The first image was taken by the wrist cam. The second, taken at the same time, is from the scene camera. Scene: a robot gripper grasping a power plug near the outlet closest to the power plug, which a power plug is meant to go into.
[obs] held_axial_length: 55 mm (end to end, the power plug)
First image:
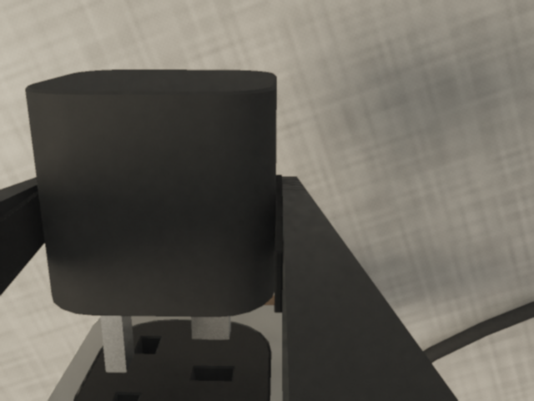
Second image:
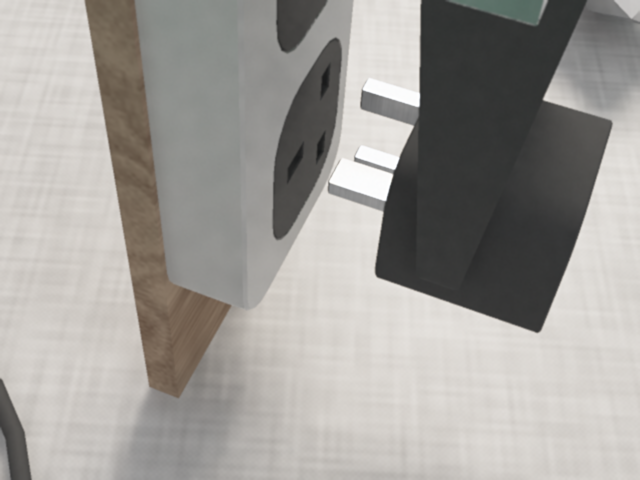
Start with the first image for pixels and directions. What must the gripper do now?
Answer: It's lined up and straight, so push it straight in.
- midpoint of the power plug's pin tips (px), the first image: (177, 335)
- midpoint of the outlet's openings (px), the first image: (179, 372)
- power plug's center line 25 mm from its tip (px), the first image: (171, 228)
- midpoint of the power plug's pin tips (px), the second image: (345, 153)
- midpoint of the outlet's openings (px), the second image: (307, 141)
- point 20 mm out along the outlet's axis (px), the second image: (387, 167)
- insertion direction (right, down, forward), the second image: [-0.93, -0.32, 0.20]
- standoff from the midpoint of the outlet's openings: 9.4 mm
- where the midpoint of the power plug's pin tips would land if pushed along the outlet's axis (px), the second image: (307, 141)
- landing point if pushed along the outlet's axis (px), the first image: (179, 372)
